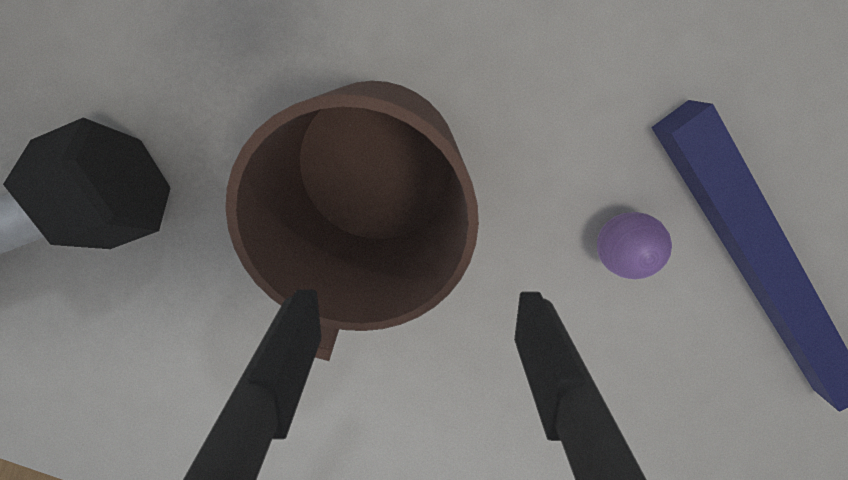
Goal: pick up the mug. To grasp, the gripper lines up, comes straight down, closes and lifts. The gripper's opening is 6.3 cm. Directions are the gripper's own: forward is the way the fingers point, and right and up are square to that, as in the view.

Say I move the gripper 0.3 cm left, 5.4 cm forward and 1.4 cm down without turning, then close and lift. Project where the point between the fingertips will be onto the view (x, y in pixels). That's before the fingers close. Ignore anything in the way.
(412, 274)

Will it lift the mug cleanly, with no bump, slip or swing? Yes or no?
No
